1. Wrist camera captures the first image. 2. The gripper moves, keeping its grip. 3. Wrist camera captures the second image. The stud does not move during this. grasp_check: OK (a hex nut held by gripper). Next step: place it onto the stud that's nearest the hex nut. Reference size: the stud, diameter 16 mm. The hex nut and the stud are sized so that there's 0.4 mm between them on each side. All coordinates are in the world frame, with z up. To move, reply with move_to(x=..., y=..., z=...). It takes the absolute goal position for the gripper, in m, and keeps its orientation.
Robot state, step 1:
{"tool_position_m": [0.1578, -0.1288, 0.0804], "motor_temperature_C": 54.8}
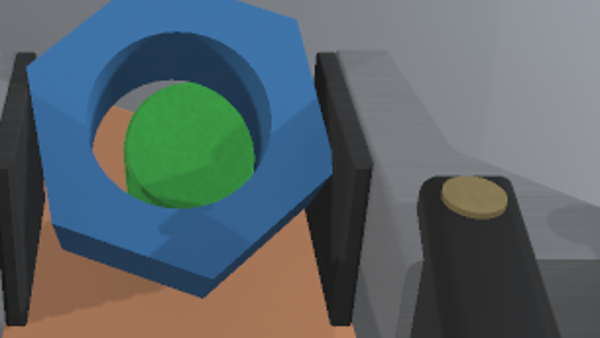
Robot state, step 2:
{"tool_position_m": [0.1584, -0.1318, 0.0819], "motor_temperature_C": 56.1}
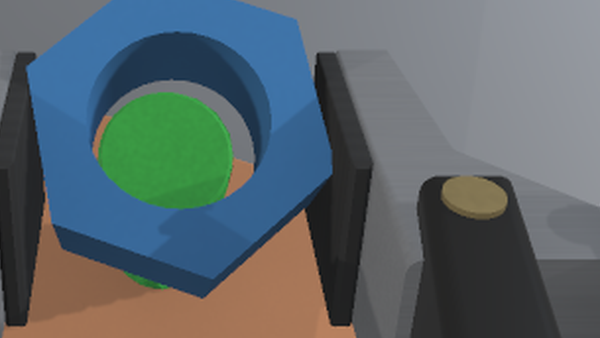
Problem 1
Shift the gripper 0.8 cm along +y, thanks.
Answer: move_to(x=0.1584, y=-0.1238, z=0.0819)
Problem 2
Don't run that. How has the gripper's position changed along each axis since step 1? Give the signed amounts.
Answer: [0.0006, -0.0030, 0.0015]
